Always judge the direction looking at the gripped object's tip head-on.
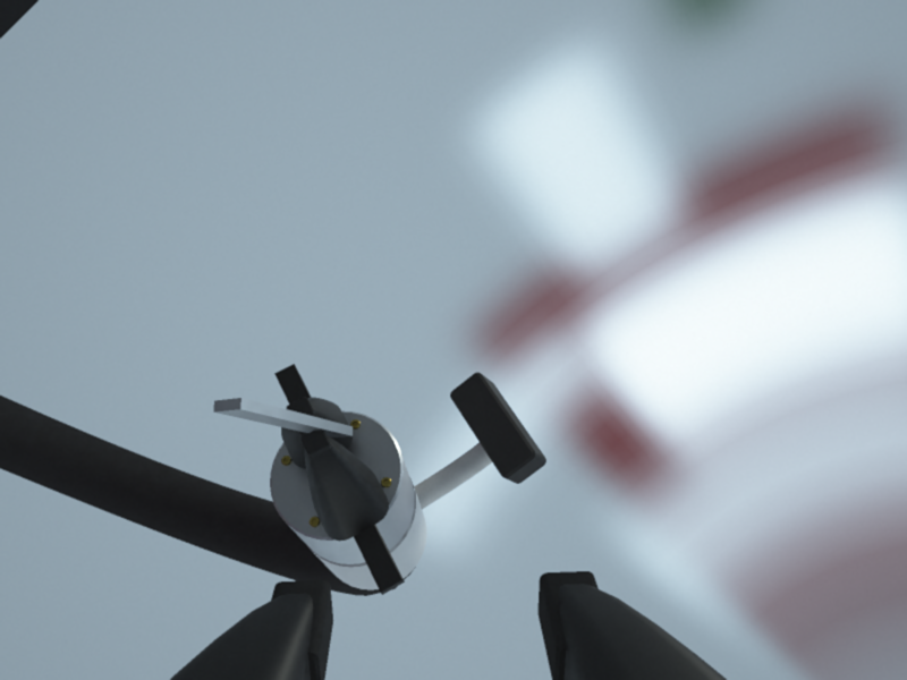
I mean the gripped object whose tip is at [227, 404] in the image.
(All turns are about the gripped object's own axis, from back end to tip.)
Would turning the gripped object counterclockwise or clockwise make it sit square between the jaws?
counterclockwise
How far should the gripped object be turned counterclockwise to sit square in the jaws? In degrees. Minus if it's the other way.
32
